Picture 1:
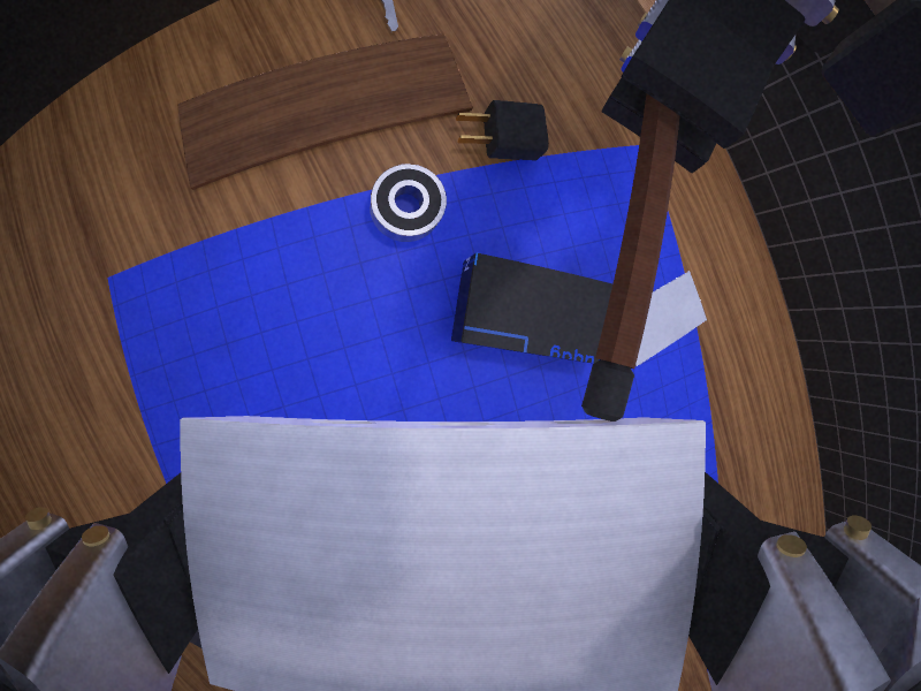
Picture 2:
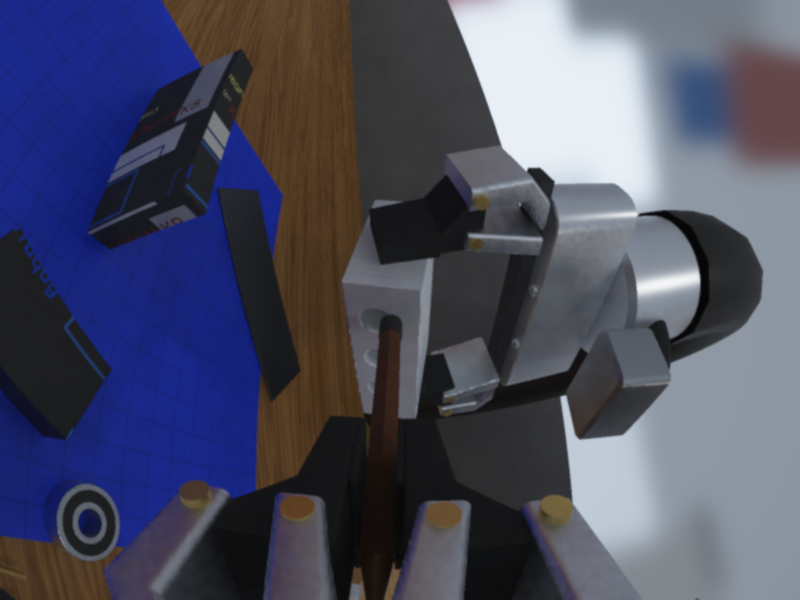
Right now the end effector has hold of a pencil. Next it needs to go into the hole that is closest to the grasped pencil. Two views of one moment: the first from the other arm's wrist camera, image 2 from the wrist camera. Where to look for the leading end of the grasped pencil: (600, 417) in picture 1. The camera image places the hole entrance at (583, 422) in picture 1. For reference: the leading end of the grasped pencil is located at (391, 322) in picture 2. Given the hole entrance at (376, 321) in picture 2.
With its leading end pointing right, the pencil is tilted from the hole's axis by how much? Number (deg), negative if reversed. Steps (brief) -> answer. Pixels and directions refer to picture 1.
Leading end at (600, 417)
50 mm back along its center line: (658, 141)
If it were straight, that would be at (581, 145)
The difference has a component of 75.1 px right
At about 5.28 px/mm, that's 75.1 / 5.28 = 14.2 mm
Its rear end leans asin(14.2 / 50) = 16° that way, so its leading end points left
Answer: -16

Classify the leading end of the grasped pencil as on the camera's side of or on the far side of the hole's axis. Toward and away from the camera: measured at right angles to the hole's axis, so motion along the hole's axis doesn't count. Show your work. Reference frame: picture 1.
Picture 1: leading end at (600, 417), hole at (583, 422)
Picture 2: leading end at (391, 322), hole at (376, 321)
Let g be the gap along the axis, d the offset away from picture 1's camera, and s the offset to the right in picture 1
s ≈ 3.0 mm
In picture 1 it looks 0.7 mm out along the axis: 1.0 g + 0.04 d = 0.7
In picture 2 it looks 4.7 mm across the axis (right is positive): -1.0 d + 0.06 s = 4.7
Solving: g = 0.9 mm, d = -4.5 mm
Answer: Camera's side

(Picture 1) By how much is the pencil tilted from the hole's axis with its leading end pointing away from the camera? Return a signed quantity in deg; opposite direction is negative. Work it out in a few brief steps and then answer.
If it were straight, the pencil would be seen about 88° from end-on
It's seen about 85° from end-on
Its rear end leans 88 - 85 = 3° towards the camera, so its leading end points away from the camera
Answer: 3
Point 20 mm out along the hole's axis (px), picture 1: (580, 309)
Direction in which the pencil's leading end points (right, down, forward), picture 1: [-0.25, 0.97, 0.02]
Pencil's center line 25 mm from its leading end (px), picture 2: (387, 373)
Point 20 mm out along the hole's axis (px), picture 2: (362, 371)
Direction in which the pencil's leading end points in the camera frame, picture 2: [0.02, -0.51, 0.86]
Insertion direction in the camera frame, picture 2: [0.16, -0.70, 0.70]
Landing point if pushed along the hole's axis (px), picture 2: (391, 320)
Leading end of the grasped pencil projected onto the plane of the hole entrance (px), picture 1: (600, 422)
